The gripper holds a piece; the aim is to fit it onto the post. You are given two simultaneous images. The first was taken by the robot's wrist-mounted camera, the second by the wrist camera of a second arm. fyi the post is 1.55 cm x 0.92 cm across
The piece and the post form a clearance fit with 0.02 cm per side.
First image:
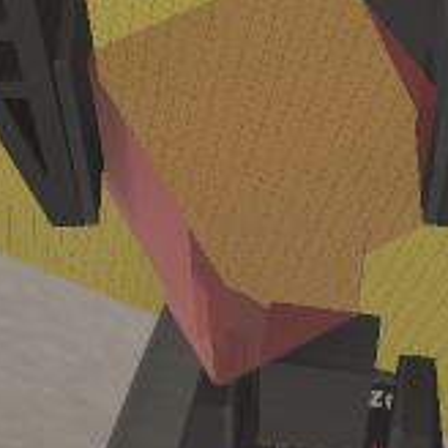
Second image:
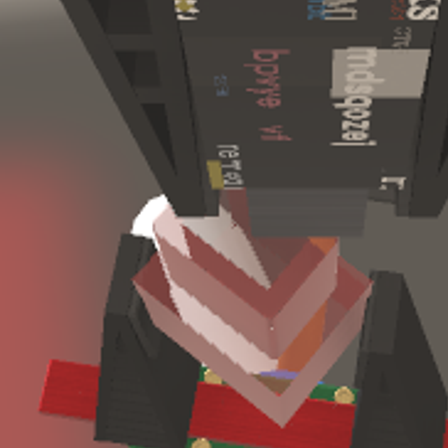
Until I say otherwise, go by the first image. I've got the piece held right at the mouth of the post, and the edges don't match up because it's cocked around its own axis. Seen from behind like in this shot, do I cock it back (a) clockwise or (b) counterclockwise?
a

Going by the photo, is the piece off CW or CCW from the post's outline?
It's off 38.4° CCW.

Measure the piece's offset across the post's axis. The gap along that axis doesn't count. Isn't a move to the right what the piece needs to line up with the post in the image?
Yes

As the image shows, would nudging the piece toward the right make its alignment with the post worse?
No

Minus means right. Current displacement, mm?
8.4 mm

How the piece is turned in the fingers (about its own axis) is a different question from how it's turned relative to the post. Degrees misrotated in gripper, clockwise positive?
-29.8°

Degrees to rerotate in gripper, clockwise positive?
+29.8°

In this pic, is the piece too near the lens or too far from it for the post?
Too far

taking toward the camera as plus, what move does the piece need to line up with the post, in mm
+3.9 mm
